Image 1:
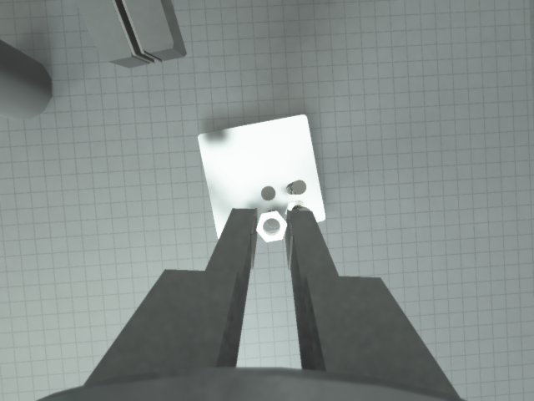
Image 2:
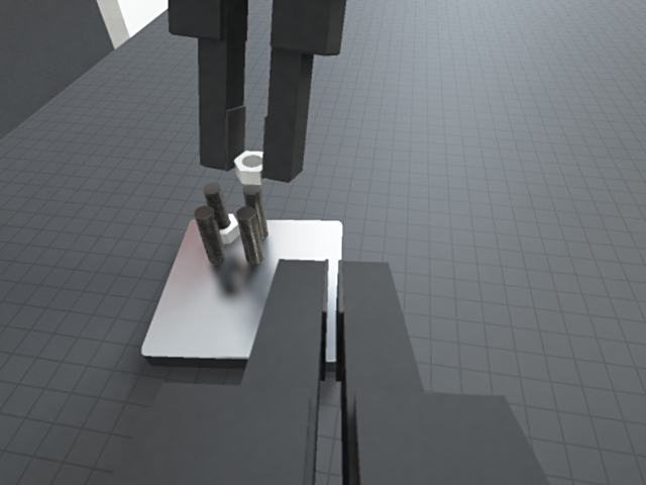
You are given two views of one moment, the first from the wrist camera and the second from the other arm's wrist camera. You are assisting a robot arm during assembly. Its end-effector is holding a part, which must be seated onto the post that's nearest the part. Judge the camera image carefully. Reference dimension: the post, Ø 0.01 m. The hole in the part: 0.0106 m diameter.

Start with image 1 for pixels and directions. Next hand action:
Tilt the part's tail end 2° right, pivoting on its leading end. Move the part 1.7 mm right and 1.7 mm toward the top of the picture. Then guide it straight on.
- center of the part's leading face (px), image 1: (271, 224)
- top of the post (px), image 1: (273, 220)
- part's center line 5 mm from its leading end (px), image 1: (271, 226)
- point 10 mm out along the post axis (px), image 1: (274, 222)
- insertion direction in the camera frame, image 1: [-0.02, -0.02, 1.00]
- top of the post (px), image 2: (251, 188)
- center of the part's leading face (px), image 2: (254, 174)
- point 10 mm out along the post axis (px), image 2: (249, 172)
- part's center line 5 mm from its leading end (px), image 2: (253, 166)
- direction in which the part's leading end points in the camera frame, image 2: [-0.03, 0.68, 0.73]
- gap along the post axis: 7.8 mm
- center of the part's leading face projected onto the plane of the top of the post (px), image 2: (256, 186)
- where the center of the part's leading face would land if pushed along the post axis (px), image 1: (271, 223)
